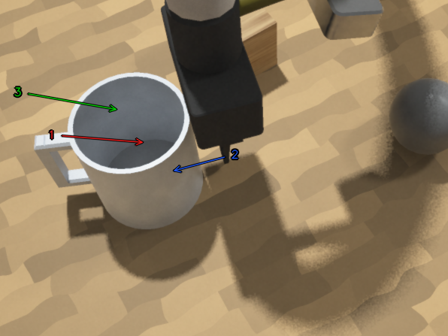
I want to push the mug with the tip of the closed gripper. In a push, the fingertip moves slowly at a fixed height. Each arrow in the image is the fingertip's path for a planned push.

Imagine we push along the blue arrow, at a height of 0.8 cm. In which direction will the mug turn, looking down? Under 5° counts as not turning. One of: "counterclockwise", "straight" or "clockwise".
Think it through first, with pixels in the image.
The push goes from (224, 157) to (174, 170).
In the image, it goes mostly left.
The center of mass is at (135, 159). Projected to the push's height, it's at (142, 178).
The push's line passes through the center of mass.
Pushing left, through the center of mass, slides it with almost no turn.
Answer: straight
